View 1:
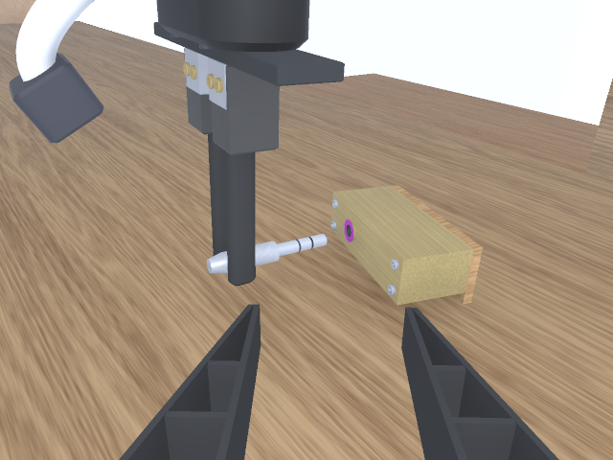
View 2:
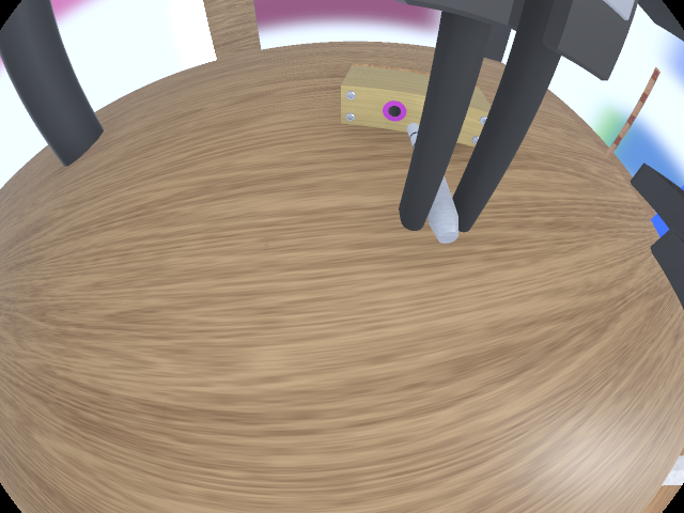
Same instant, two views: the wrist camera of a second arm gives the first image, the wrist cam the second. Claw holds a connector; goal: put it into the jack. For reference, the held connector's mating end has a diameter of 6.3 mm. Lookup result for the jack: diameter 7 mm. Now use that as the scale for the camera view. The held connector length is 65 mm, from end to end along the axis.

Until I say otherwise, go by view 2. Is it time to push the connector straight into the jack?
No. Tilt the connector's back end 10 deg left, pivoting on its leading end. Move the connector 9 mm left. Then push it straight in.
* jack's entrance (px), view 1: (348, 230)
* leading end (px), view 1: (325, 239)
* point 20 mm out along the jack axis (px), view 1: (315, 235)
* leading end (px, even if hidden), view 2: (412, 127)
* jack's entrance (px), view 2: (394, 111)
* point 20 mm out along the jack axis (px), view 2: (393, 129)
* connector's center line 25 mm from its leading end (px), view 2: (424, 158)
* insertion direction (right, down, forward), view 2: [0.18, -0.86, 0.49]
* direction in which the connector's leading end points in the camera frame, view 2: [0.00, -0.87, 0.50]
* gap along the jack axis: 18 mm
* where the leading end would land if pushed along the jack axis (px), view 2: (411, 111)
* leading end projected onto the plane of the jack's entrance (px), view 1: (355, 235)
